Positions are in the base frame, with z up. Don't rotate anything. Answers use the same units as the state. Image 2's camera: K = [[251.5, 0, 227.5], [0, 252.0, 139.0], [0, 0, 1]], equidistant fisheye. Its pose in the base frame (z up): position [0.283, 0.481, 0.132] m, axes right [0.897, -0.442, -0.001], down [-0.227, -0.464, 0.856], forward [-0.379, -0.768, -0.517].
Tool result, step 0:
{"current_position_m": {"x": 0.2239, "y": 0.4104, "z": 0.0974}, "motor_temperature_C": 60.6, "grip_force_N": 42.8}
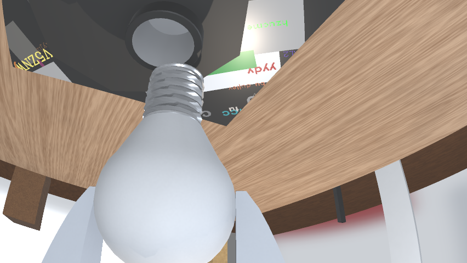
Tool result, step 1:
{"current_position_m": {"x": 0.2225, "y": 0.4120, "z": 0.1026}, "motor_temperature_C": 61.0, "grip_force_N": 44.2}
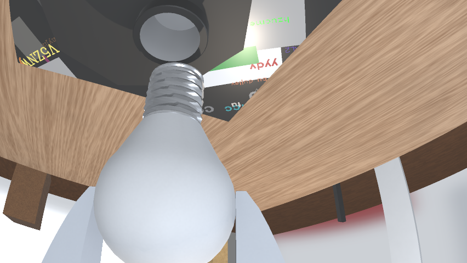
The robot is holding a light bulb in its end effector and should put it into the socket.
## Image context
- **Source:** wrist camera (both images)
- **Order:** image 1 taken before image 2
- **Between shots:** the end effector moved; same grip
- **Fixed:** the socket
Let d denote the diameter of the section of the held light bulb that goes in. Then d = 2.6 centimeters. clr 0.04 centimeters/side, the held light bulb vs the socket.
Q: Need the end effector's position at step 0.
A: {"x": 0.2239, "y": 0.4104, "z": 0.0974}
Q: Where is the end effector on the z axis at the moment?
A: 0.1026 m
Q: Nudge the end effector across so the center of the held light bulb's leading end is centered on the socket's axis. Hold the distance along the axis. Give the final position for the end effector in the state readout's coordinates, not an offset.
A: {"x": 0.2292, "y": 0.4295, "z": 0.1026}
